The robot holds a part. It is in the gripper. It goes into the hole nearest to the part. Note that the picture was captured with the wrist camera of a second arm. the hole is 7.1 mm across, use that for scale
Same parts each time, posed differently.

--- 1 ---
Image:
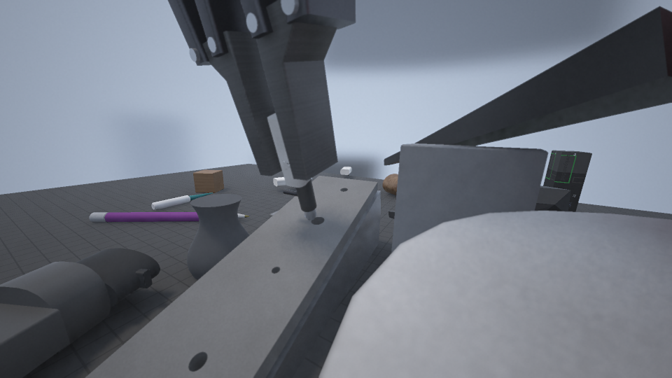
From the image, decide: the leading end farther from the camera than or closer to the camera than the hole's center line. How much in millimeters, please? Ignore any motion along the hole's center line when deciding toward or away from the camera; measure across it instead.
2.3 mm farther
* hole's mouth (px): (317, 220)

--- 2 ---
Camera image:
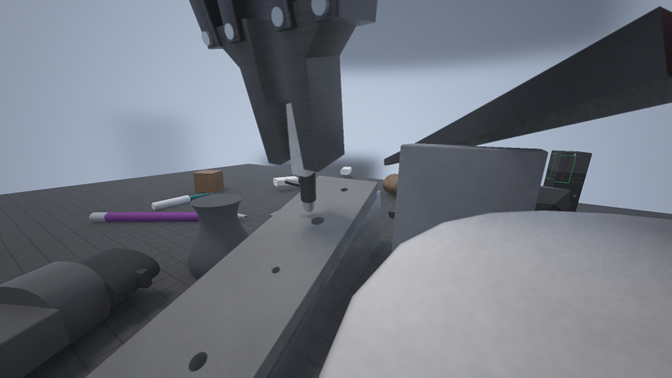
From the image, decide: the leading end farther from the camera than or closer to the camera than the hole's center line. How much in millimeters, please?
6.8 mm farther
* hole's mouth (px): (317, 220)

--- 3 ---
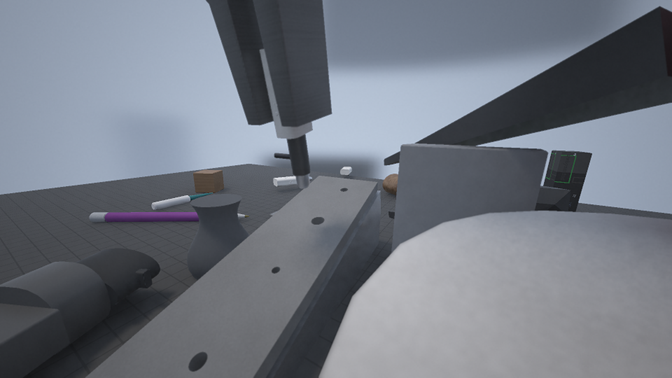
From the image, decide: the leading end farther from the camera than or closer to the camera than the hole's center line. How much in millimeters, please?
2.0 mm closer
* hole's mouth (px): (317, 220)

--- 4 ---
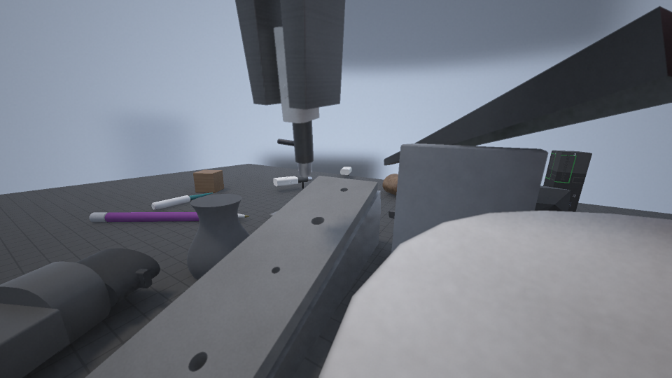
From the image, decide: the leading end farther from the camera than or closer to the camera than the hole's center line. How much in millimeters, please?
1.9 mm closer
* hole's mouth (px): (317, 220)

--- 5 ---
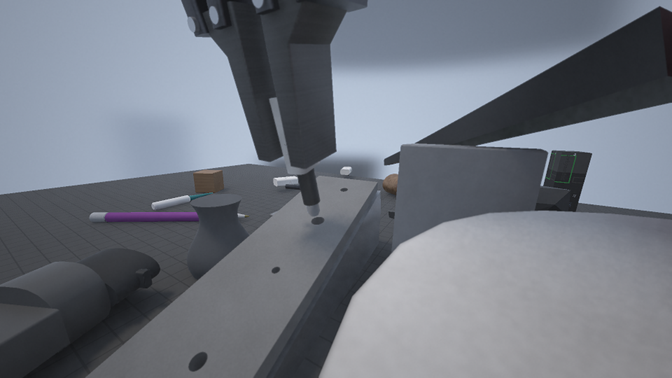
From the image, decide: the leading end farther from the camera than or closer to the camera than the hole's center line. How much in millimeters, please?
3.7 mm closer
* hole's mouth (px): (317, 220)

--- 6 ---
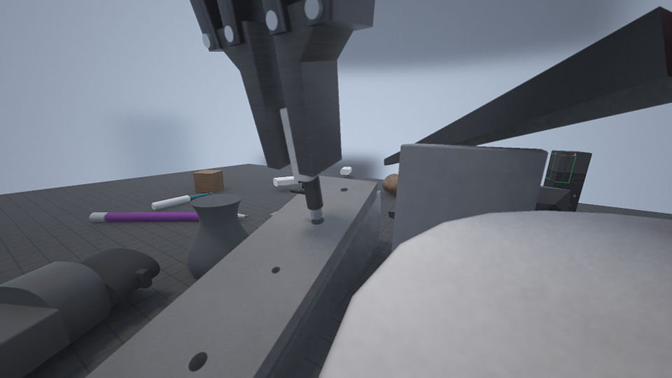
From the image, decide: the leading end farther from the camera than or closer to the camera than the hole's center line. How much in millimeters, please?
0.0 mm
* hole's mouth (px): (317, 220)
